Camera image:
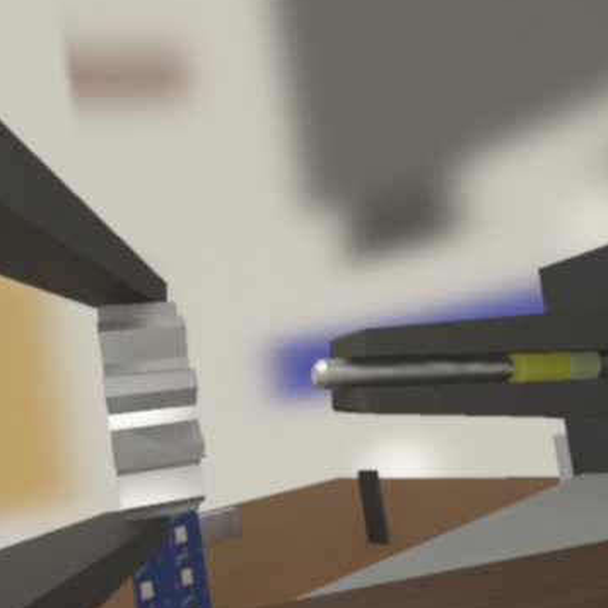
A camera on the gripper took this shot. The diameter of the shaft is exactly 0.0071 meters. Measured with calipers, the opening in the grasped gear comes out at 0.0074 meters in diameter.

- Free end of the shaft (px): (315, 374)
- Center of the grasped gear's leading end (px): (185, 406)
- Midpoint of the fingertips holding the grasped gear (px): (140, 412)
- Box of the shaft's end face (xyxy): [311, 365, 318, 383]
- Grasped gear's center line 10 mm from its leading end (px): (143, 411)
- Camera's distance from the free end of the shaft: 10.8 cm
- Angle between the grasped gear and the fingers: 61.4°
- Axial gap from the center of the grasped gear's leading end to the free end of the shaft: 30 mm
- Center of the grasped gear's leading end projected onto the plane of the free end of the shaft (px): (299, 401)
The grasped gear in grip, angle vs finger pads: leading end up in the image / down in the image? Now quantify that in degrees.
7.1° up
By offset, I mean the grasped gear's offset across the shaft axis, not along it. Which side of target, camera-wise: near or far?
Far.
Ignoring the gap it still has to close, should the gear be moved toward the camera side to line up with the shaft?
Yes
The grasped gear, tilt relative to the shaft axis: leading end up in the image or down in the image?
Up
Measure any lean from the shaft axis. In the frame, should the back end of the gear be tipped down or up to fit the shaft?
up
